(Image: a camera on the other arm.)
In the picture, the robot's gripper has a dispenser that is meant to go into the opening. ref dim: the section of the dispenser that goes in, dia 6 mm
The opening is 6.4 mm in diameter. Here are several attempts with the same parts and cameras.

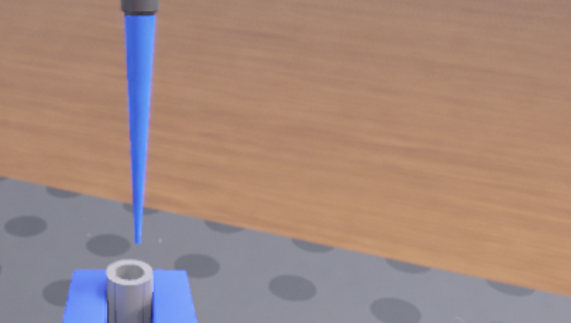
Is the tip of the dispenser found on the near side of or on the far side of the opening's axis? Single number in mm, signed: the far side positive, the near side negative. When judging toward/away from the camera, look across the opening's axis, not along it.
8.3
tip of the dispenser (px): (137, 242)

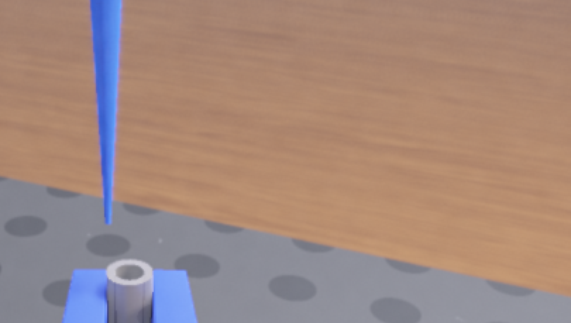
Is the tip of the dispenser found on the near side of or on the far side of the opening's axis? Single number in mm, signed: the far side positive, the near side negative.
6.2
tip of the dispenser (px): (107, 222)
